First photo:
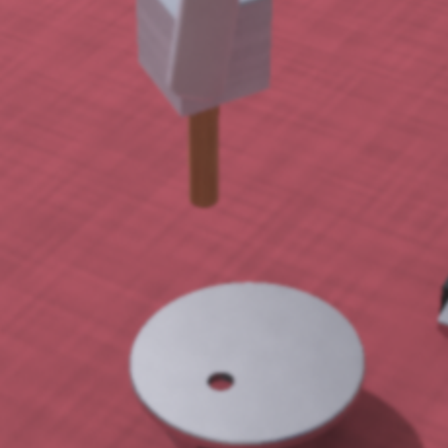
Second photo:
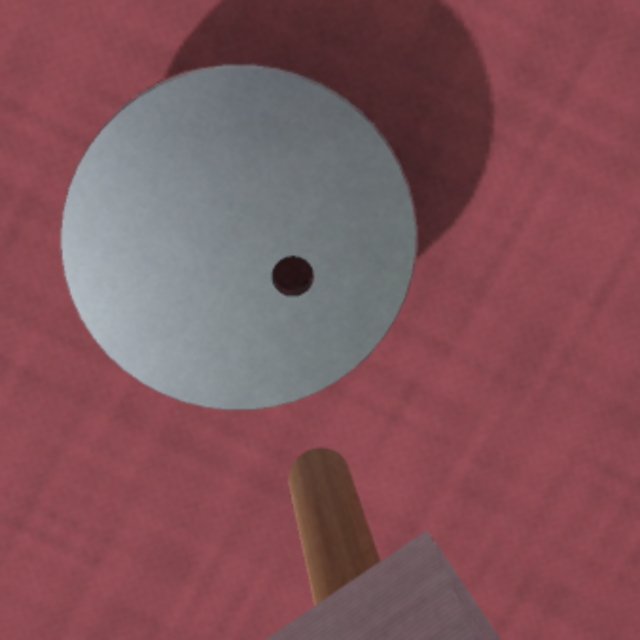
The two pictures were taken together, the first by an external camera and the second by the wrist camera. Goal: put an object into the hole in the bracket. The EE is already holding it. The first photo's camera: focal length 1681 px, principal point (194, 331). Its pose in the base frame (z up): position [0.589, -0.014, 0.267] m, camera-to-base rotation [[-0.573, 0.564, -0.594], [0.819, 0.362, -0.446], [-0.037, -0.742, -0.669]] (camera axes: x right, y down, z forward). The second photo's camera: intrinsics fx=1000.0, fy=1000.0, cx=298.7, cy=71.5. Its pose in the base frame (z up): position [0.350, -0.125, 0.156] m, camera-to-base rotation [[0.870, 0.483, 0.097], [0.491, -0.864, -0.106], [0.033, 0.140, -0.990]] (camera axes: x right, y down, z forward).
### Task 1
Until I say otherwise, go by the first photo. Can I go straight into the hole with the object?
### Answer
No. Tilt the object's tail end 5.1° farther from the camera, pivoting on its tip. Move the object 2.0 mm right and 1.0 mm farther from the camera. Then push it straight in.
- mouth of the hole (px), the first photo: (220, 381)
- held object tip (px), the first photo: (203, 198)
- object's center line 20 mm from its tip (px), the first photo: (203, 118)
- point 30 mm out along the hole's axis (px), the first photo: (216, 274)
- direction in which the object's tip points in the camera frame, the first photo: [0.01, 0.68, 0.73]
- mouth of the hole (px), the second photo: (292, 276)
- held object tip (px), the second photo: (319, 477)
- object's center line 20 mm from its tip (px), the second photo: (356, 611)
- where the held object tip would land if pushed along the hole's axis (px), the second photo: (301, 288)
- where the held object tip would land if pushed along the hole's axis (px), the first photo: (211, 384)
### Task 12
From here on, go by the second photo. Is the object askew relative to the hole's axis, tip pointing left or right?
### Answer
left
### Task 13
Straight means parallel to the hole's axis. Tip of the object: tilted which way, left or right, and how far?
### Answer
5.0° to the left
